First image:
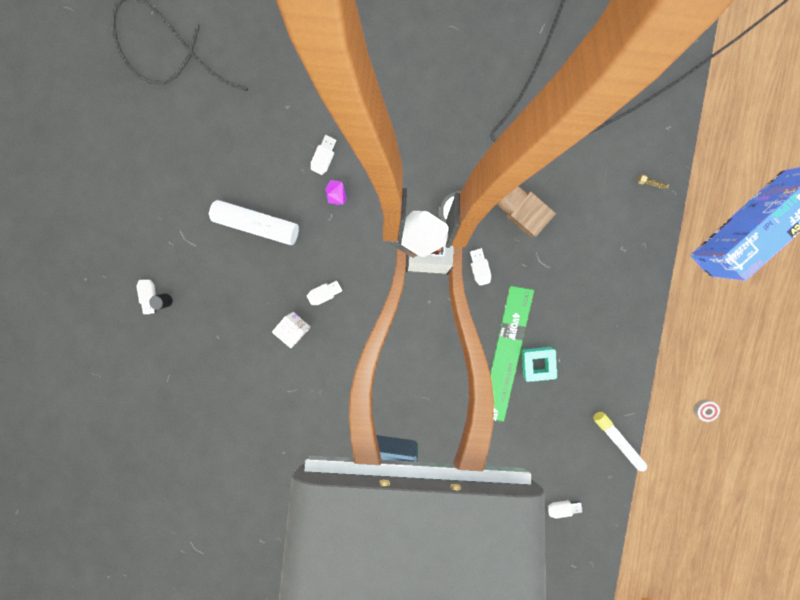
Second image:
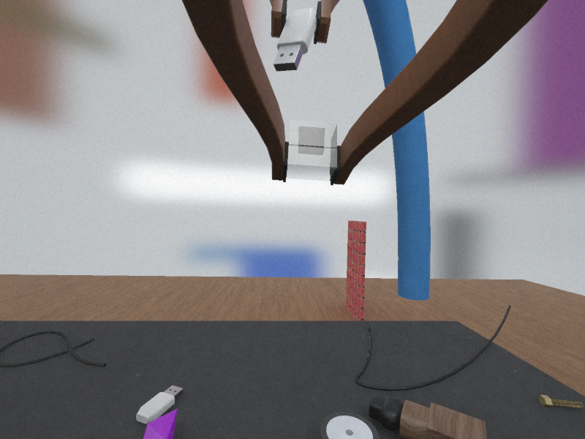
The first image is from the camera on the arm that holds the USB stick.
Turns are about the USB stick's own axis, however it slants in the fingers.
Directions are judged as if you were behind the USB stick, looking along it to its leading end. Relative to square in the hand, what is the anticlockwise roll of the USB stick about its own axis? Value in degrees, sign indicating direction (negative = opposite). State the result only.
-24
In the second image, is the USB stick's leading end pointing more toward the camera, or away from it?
Toward
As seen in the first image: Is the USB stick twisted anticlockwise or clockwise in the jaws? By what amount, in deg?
Clockwise, 24°
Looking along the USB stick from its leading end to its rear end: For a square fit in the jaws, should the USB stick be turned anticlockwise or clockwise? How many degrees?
Clockwise, 24°
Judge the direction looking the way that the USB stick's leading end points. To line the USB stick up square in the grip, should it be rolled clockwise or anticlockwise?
Anticlockwise
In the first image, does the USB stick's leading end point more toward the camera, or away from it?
Away
